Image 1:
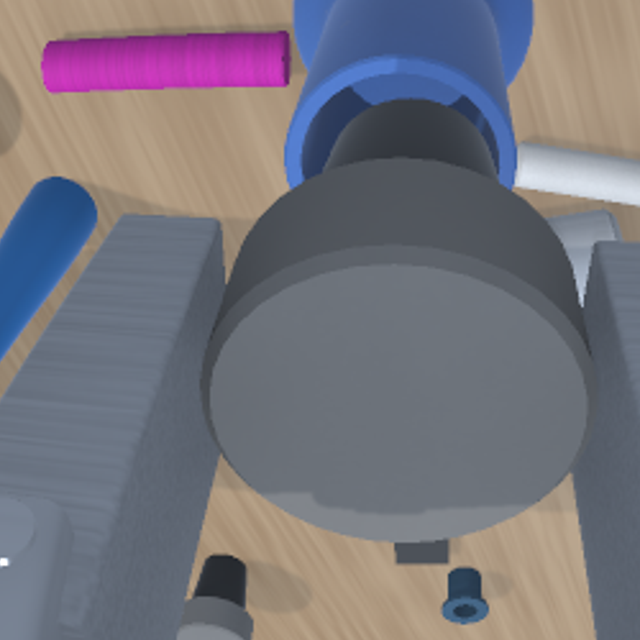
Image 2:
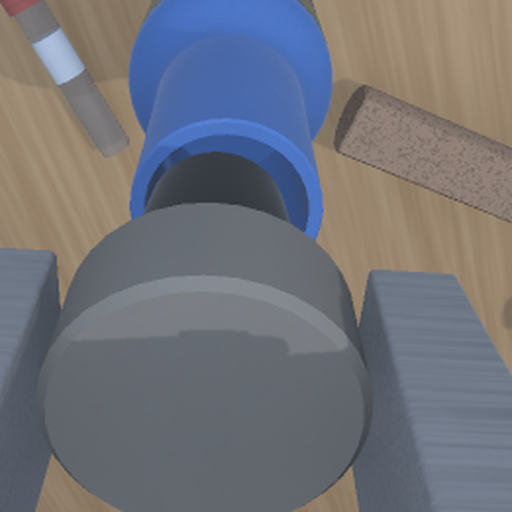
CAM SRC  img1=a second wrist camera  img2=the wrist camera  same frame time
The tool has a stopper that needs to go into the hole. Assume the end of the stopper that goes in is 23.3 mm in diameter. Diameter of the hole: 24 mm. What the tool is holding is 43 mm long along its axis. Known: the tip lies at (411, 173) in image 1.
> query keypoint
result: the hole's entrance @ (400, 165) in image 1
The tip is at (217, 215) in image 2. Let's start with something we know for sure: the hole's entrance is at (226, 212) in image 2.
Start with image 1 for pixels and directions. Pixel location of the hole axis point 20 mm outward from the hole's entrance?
(392, 256)

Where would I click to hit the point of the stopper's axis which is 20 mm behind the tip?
(405, 266)

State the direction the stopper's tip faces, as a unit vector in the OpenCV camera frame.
[-0.02, -0.54, 0.84]

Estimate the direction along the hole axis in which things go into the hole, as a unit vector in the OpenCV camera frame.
[-0.02, -0.54, 0.84]

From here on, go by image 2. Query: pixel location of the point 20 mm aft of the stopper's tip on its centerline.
(212, 292)

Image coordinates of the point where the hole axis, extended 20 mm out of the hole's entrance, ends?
(224, 288)

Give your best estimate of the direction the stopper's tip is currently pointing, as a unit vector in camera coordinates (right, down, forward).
[-0.02, -0.54, 0.84]

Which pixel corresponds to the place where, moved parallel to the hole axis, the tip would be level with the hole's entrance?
(217, 210)

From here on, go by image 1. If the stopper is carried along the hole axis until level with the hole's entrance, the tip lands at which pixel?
(411, 168)

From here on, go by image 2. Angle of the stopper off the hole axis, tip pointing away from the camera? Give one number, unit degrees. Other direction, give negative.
0.0

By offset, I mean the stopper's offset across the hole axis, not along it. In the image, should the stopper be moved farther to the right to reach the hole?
Yes
